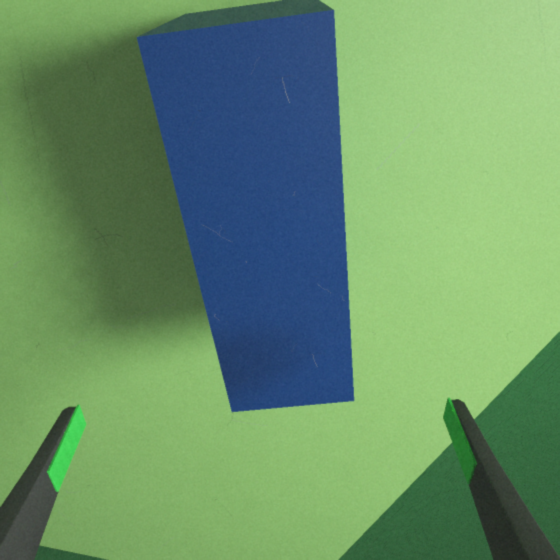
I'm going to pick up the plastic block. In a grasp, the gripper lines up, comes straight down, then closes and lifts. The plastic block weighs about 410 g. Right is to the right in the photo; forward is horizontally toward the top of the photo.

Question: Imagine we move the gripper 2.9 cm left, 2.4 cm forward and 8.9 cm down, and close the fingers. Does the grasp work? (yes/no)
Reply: no
